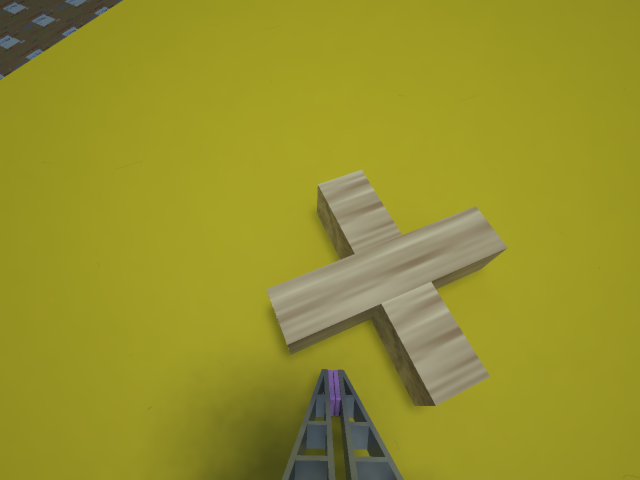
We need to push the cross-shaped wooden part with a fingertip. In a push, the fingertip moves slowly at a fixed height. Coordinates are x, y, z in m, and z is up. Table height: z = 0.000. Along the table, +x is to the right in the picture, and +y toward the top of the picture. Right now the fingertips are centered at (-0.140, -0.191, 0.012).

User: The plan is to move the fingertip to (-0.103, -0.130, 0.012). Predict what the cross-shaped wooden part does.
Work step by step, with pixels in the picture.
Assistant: The push goes from (332, 377) to (400, 252).
In the picture, it goes mostly up.
The center of mass is at (385, 278).
The push's line passes through the center of mass.
Pushing up, through the center of mass, slides it with almost no turn.
Answer: It slides along with almost no turn.
